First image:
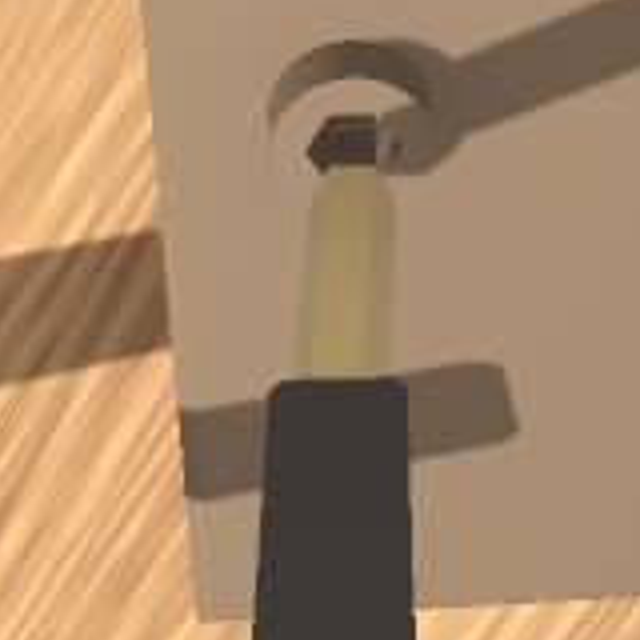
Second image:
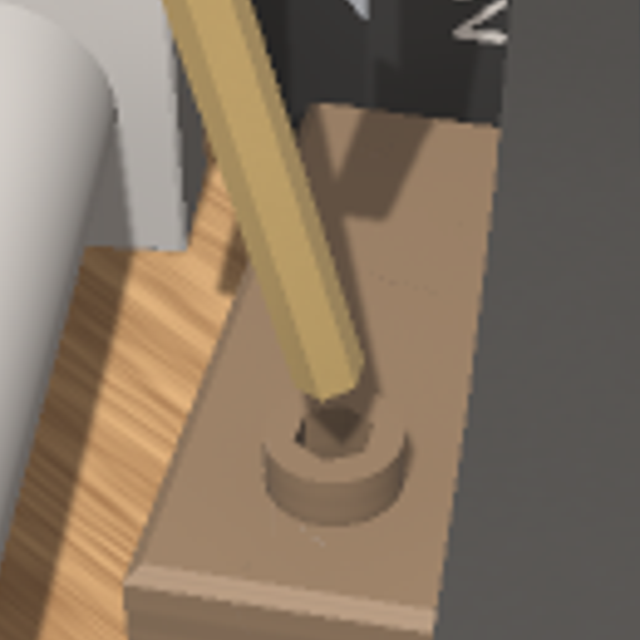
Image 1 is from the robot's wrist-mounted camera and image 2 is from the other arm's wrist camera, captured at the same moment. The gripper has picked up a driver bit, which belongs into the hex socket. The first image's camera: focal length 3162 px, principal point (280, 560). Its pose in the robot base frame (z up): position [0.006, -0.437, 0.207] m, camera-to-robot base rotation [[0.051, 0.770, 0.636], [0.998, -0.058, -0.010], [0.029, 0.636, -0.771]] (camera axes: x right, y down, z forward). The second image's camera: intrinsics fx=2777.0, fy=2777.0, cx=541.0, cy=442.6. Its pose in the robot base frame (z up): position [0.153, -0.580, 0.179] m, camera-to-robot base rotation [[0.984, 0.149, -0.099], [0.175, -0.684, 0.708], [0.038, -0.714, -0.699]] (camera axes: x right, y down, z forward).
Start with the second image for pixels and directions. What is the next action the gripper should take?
Swing the driver bit's tail end 12° right, pivoting on its tip. Then push it straight in.
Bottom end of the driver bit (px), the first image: (353, 199)
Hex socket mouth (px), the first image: (353, 150)
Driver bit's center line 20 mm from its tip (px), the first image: (344, 324)
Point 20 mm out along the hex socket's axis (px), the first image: (369, 327)
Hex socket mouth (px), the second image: (334, 432)
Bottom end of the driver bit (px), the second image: (330, 377)
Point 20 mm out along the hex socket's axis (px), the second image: (330, 231)
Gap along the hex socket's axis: 6.0 mm
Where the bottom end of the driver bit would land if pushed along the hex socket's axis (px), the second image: (331, 435)
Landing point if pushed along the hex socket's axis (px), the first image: (348, 148)
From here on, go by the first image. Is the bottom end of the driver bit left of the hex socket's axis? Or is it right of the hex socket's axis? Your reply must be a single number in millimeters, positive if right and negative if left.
-0.3
